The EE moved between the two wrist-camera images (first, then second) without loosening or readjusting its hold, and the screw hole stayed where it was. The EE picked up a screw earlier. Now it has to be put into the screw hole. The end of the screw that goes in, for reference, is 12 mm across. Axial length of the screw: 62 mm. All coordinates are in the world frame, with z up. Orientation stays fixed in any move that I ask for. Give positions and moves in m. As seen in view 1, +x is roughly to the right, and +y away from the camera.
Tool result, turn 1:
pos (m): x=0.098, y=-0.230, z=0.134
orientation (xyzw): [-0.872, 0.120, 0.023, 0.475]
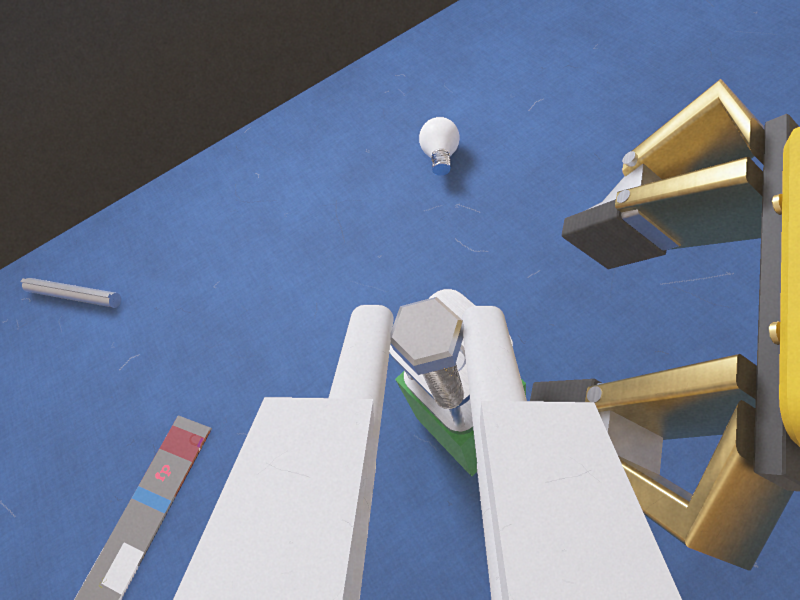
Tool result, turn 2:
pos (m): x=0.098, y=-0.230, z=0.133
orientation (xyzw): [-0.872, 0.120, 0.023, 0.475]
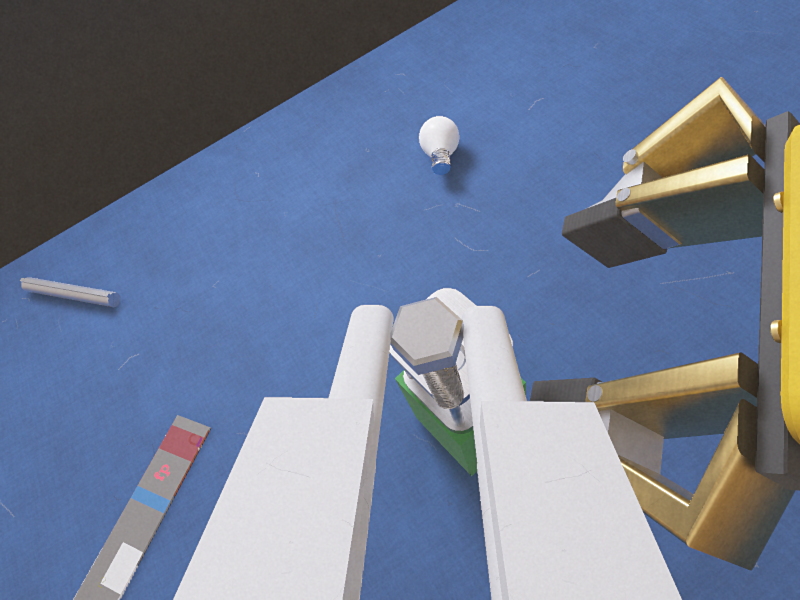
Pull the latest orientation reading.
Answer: [-0.872, 0.120, 0.023, 0.475]
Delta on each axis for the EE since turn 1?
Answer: x=0.000, y=0.000, z=-0.001
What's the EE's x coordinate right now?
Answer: 0.098
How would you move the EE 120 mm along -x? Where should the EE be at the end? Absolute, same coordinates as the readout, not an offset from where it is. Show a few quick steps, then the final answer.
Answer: Now at x=0.098, y=-0.230, z=0.133
Move by x=-0.120, y=0.000, z=0.000
x: 0.098 - 0.120 = -0.022
y: -0.230 + 0.000 = -0.230
z: 0.133 + 0.000 = 0.133
Answer: x=-0.022, y=-0.230, z=0.133
